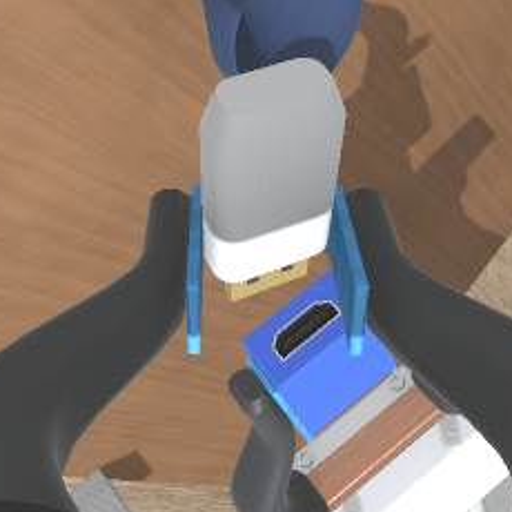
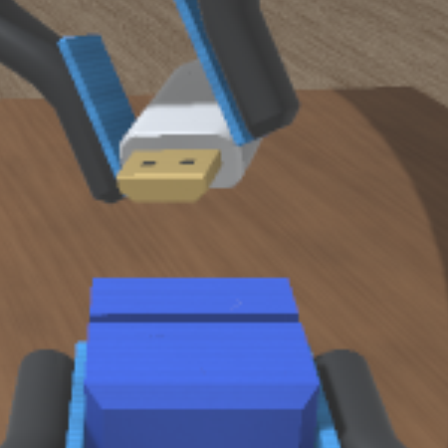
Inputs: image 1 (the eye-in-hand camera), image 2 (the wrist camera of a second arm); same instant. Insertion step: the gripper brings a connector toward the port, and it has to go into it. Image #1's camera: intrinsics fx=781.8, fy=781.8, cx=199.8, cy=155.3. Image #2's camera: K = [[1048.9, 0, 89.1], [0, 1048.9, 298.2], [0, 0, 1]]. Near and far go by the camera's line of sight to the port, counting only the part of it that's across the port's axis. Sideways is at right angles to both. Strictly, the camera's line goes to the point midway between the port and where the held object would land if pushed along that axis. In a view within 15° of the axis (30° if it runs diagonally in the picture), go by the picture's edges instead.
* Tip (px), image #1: (263, 278)
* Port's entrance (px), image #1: (304, 327)
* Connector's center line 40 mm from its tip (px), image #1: (273, 104)
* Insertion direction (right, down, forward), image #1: [0.37, 0.61, 0.70]
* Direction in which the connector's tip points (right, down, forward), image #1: [0.02, 0.70, 0.72]
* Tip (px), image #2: (161, 189)
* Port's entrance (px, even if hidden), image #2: (188, 327)
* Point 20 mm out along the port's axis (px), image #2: (181, 261)
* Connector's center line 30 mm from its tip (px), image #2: (214, 106)
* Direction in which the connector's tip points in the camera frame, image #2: [-0.35, 0.55, -0.76]
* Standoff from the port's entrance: 31.1 mm
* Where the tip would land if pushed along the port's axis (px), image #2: (167, 279)
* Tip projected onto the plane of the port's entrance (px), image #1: (313, 358)
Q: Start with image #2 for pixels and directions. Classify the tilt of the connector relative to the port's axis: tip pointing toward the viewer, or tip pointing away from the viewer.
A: Away
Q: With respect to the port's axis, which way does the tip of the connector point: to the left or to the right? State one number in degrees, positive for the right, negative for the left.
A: -20
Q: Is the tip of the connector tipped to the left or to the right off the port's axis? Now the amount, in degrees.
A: Left, 20 degrees
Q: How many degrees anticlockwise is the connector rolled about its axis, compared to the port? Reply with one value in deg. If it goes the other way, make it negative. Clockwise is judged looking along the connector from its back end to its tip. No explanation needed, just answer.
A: -9
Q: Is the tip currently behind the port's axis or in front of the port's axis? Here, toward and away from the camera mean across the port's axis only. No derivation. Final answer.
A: In front
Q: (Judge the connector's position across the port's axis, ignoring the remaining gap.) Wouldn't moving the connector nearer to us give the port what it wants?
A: No
